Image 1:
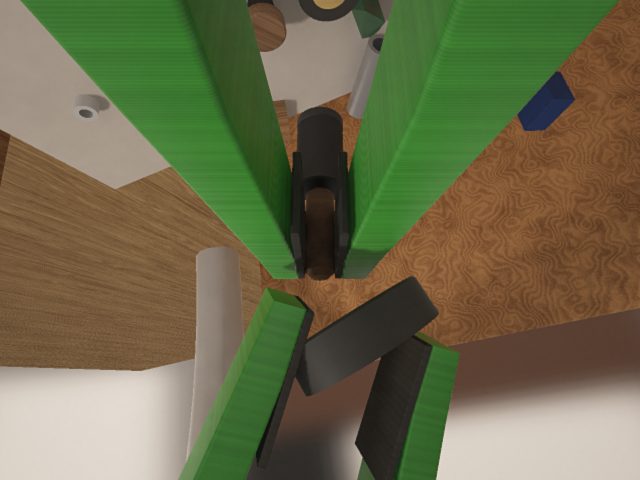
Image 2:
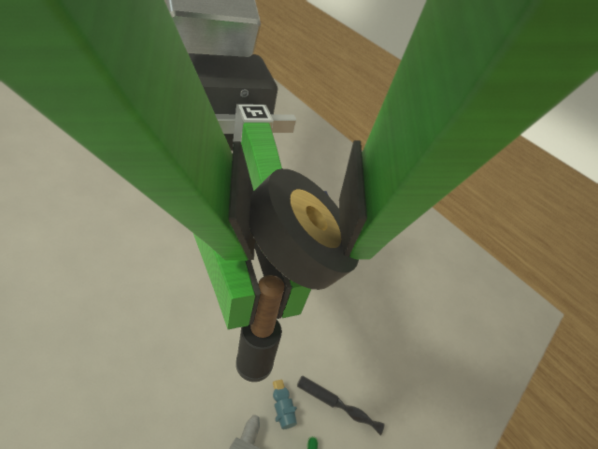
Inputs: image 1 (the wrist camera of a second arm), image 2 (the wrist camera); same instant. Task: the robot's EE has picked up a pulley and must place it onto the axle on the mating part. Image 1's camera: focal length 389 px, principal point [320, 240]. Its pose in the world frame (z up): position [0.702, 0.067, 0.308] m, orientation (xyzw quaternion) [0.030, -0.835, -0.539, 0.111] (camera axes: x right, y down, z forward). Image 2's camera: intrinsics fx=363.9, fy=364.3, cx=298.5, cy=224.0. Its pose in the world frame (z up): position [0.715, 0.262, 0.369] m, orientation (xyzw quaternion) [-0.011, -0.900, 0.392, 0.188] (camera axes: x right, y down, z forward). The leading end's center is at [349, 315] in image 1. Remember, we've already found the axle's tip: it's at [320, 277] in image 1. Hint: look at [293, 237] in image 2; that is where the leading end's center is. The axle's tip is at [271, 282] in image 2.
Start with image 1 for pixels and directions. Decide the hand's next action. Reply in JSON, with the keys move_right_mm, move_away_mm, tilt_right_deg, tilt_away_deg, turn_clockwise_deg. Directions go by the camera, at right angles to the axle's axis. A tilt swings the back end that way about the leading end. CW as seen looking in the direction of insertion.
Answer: {"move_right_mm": -8.6, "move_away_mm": 7.4, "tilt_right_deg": -31, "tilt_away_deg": -11, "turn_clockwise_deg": 0}
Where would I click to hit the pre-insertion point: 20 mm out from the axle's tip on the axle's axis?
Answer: [320, 341]
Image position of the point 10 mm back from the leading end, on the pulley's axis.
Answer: [368, 346]
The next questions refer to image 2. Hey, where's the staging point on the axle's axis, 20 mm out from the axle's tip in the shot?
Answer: [280, 244]
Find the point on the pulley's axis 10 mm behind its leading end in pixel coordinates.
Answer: [312, 221]
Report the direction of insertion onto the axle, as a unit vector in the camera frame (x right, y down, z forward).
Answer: [-0.18, 0.72, 0.67]
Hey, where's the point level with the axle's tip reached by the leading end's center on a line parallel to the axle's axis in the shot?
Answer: [286, 262]
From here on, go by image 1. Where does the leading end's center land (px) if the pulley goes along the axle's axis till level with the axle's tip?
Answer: [347, 269]
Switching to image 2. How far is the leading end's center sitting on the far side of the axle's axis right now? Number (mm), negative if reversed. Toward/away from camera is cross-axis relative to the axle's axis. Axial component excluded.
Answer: 10.7
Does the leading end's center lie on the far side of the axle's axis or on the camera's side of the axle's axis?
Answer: far side
